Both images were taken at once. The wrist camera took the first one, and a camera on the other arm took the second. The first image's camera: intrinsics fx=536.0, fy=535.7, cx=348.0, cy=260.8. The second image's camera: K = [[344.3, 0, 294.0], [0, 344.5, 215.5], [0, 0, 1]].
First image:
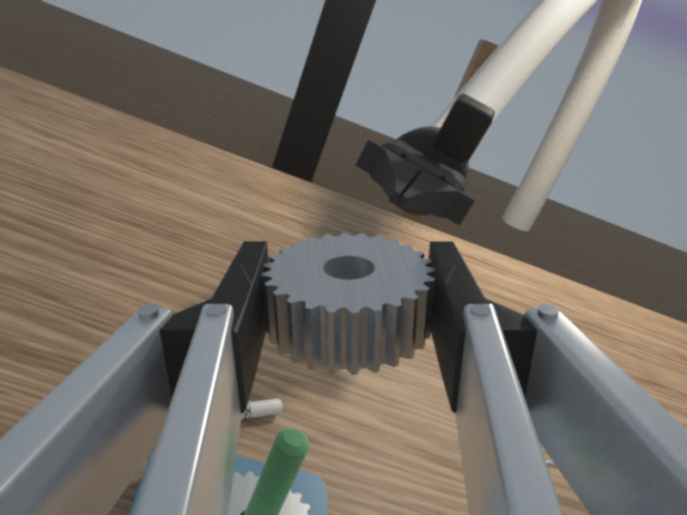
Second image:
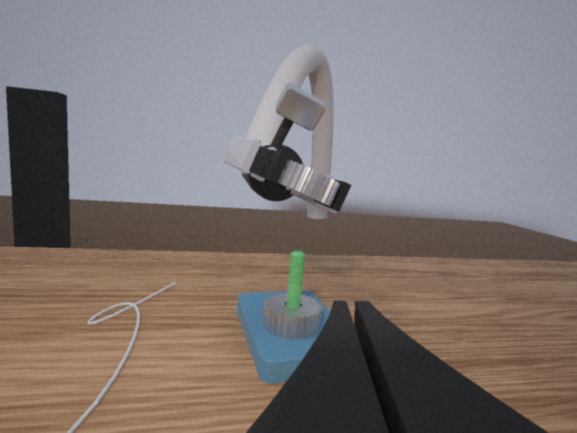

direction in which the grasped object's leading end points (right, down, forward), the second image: [-0.41, 0.91, 0.05]
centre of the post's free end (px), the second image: (298, 252)
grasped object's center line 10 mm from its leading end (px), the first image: (348, 294)
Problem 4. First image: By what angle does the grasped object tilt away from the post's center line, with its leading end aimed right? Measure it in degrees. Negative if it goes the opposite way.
20
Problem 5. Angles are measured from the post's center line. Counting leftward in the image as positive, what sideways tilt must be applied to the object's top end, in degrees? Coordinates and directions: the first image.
-20°
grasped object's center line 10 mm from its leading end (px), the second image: (307, 182)
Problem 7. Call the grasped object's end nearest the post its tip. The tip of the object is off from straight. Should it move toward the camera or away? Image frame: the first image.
toward
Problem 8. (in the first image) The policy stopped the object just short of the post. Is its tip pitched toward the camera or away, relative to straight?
Its tip is pitched away from the camera.
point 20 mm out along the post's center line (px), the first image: (314, 393)
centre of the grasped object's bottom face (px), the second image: (302, 193)
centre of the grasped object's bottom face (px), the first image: (348, 323)
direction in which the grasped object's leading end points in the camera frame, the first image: [0.00, 0.90, 0.45]
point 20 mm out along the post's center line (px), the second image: (300, 228)
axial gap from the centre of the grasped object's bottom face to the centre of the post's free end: 48 mm
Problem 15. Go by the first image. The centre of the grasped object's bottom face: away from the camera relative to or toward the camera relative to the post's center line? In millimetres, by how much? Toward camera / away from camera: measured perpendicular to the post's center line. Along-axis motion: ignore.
0 mm
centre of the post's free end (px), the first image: (294, 437)
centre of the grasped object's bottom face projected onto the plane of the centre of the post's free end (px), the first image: (298, 438)
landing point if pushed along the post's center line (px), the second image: (296, 252)
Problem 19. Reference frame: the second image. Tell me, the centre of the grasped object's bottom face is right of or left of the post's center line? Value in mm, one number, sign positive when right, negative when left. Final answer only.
-1
